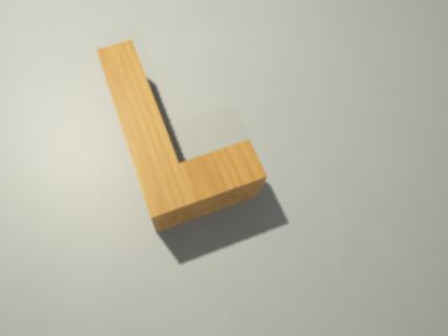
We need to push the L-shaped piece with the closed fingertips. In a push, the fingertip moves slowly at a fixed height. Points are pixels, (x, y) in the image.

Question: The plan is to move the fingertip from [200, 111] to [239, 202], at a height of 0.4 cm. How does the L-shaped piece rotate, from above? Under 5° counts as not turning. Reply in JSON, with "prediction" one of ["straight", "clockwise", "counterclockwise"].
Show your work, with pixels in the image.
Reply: In the image, it goes mostly down.
The center of mass is at [162, 143]. Projected to the push's height, it's at [164, 151].
The push's line passes right of the center of mass.
Pushing down, right of the center of mass, turns it clockwise.
Answer: {"prediction": "clockwise"}
